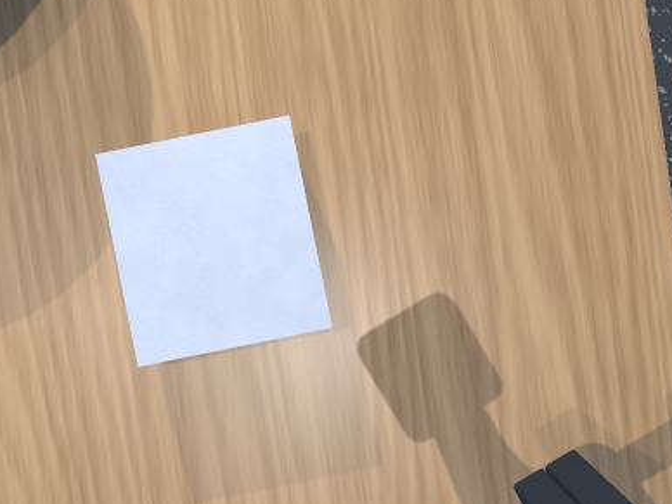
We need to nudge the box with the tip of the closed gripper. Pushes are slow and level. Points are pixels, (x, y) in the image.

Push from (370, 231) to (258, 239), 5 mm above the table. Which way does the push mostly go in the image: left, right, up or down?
left

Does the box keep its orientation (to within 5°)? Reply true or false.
true
